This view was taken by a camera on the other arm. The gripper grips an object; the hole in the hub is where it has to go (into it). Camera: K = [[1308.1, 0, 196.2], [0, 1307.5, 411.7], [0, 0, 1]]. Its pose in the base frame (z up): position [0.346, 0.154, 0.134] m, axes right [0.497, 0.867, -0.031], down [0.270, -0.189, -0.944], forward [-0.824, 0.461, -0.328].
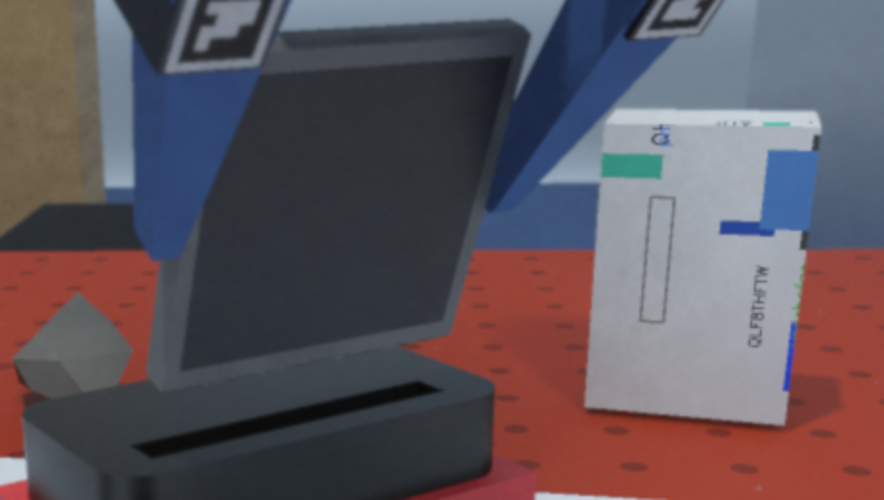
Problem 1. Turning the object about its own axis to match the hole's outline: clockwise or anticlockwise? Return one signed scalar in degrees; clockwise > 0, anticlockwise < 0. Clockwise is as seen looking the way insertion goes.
0.3
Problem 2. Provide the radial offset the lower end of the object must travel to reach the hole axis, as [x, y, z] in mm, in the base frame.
[-4.0, 0.1, 0.0]
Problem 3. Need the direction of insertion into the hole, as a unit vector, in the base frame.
[0.00, 0.00, -1.00]
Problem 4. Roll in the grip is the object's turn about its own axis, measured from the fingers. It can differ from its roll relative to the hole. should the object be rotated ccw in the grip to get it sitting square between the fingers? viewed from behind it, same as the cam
no
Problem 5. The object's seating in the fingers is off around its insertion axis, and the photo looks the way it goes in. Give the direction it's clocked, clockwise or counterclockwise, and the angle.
counterclockwise, 1.6°
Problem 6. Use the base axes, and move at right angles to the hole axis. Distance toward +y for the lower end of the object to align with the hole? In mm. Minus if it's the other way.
0.1
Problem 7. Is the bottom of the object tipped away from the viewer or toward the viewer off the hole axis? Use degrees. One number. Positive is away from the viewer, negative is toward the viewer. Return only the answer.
14.0
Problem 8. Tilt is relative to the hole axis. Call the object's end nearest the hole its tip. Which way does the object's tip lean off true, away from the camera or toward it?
Away
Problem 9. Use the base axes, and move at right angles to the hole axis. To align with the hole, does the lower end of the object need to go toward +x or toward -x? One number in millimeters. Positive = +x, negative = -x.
-4.0
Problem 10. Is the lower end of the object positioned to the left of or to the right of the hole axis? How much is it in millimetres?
2.1 mm right
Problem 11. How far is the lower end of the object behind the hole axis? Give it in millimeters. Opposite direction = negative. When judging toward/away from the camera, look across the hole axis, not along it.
-3.4
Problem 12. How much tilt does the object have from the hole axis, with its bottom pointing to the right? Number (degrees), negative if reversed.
-9.9
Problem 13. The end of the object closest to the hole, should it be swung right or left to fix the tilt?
It should be swung right.
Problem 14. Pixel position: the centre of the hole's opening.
(295, 416)
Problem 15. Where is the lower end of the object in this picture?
(305, 358)
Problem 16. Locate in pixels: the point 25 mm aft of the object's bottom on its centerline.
(328, 245)
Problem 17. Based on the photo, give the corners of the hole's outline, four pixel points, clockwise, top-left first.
(129, 445), (418, 380), (445, 390), (151, 459)
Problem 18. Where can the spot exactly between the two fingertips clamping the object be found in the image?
(334, 222)
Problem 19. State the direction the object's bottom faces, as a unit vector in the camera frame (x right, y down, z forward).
[-0.12, 0.82, 0.55]
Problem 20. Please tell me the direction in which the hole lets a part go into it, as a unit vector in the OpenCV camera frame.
[0.03, 0.94, 0.33]
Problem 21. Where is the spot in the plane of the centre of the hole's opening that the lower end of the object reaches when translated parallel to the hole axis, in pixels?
(305, 422)
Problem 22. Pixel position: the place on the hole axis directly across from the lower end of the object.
(294, 353)
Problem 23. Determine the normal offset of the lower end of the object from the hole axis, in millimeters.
4.0
